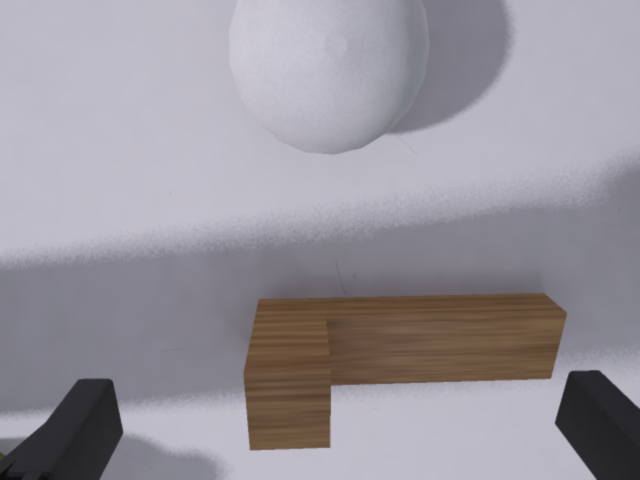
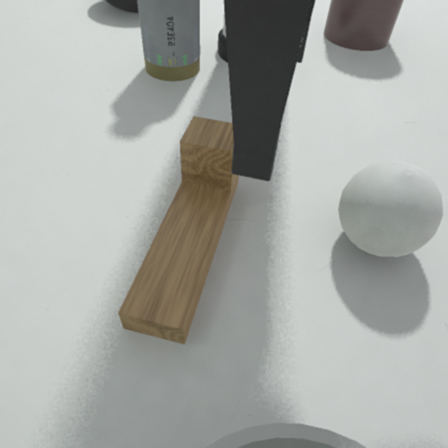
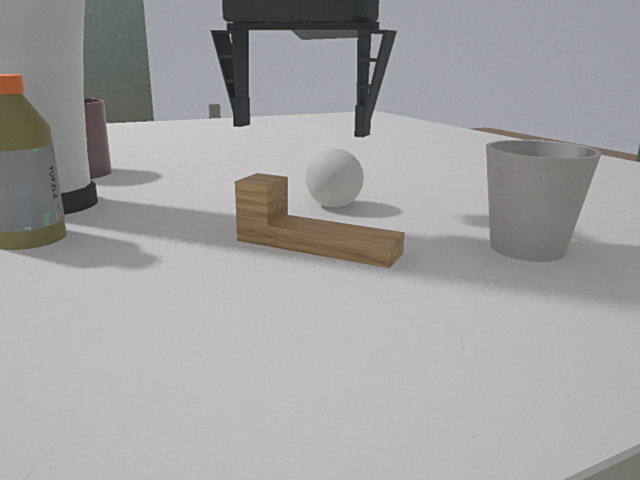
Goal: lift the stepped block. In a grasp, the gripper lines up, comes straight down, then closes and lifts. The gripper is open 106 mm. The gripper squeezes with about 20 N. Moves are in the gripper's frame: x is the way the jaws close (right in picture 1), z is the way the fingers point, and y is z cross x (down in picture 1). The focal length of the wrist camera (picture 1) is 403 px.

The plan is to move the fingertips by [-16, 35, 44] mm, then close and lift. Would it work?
Yes.

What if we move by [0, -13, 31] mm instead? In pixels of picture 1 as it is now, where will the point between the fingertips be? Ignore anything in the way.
[335, 293]
